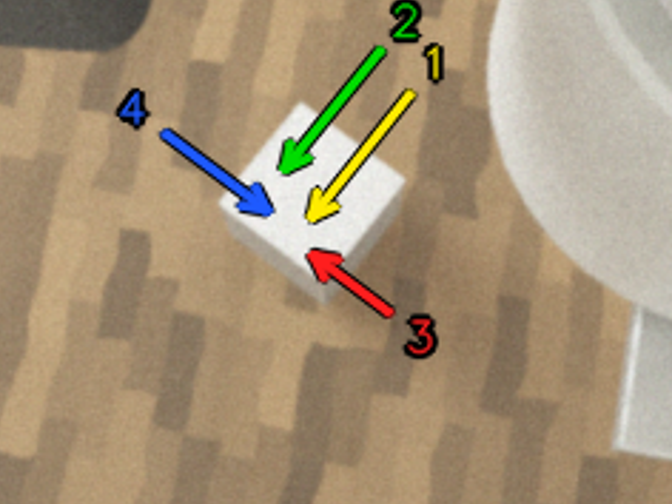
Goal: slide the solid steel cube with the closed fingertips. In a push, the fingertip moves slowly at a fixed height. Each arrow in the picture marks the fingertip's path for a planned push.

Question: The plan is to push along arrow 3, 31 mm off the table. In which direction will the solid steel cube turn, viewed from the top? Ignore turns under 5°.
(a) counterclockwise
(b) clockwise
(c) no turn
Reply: b

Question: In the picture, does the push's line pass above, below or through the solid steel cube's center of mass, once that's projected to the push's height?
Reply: Below it
